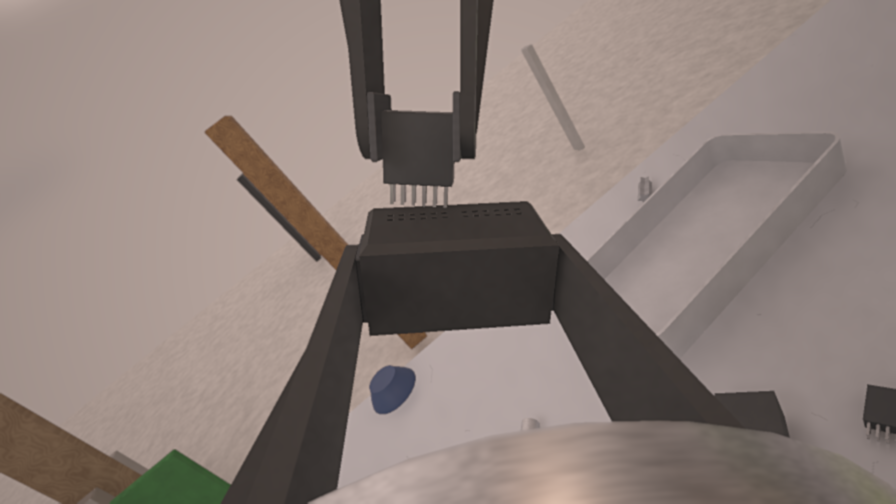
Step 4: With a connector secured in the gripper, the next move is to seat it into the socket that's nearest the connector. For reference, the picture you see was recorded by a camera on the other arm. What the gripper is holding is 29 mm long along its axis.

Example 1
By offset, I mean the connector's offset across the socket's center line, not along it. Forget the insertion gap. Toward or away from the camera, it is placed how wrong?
Too far away from the camera
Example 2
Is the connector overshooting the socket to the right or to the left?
right
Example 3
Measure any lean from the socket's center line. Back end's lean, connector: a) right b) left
a
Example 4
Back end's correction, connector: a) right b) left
b
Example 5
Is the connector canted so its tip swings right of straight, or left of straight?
Left
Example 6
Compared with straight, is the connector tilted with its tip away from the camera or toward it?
It's tilted with its tip toward the camera.
